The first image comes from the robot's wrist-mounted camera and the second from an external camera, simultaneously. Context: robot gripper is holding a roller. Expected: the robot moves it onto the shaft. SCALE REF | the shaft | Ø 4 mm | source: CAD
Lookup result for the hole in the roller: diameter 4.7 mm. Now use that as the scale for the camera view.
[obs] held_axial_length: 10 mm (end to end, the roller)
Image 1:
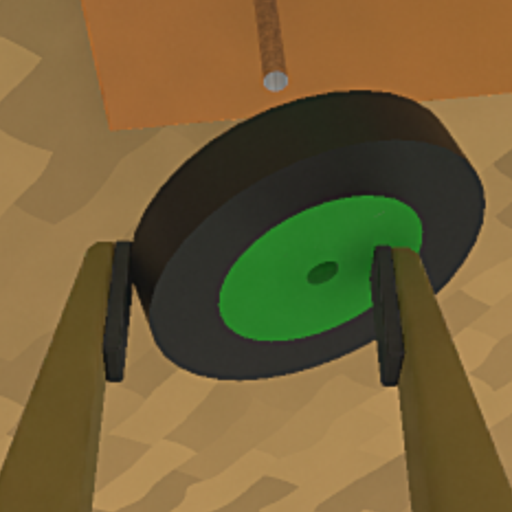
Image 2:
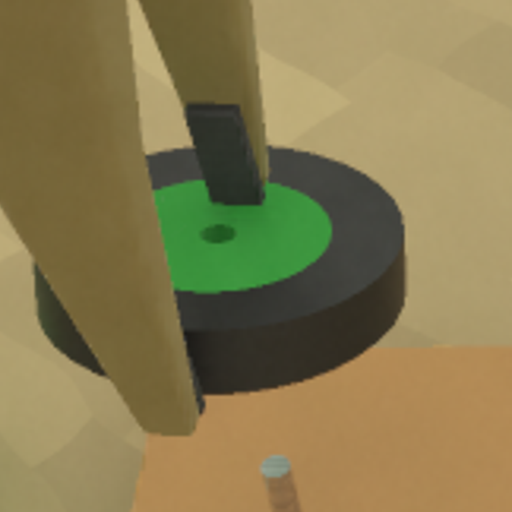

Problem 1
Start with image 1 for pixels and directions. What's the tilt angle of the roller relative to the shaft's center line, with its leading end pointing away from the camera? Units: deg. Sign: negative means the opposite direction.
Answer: -6
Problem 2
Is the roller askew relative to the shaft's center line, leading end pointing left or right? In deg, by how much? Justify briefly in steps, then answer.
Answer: Leading end at [294, 219]
10 mm back along its center line: [323, 273]
If it were straight, that would be at [302, 274]
The difference has a component of 21.0 px right
At about 7.58 px/mm, that's 21.0 / 7.58 = 2.8 mm
Its back end leans asin(2.8 / 10) = 16° that way, so its leading end points left
=> left, 16°
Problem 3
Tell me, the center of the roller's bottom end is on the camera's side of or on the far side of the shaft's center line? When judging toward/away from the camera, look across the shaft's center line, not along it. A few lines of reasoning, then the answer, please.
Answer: Image 1: leading end at [294, 219], shaft at [275, 81]
Image 2: leading end at [221, 300], shaft at [275, 466]
Let g be the gap along the axis, d the offset away from image 1's camera, and s the offset to the right in image 1
s ≈ 0.1 mm
In image 1 it looks 19.1 mm out along the axis: 0.63 g + 0.78 d = 19.1
In image 2 it looks 22.3 mm out along the axis: 0.68 g - 0.2 d + 0.71 s = 22.3
Solving: g = 32.2 mm, d = -1.5 mm
=> camera's side
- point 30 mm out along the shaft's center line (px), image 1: [293, 215]
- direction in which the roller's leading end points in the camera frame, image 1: [-0.35, -0.72, 0.60]
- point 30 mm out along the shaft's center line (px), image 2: [236, 312]
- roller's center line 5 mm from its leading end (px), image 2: [219, 266]
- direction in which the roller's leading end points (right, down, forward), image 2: [0.02, 0.92, 0.40]
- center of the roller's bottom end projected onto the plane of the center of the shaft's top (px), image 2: [263, 466]
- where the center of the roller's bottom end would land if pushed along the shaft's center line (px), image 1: [275, 73]
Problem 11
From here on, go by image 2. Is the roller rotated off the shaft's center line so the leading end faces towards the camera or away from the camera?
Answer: towards
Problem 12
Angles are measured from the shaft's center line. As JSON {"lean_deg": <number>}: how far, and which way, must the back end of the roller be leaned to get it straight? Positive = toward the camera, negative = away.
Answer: {"lean_deg": 14}
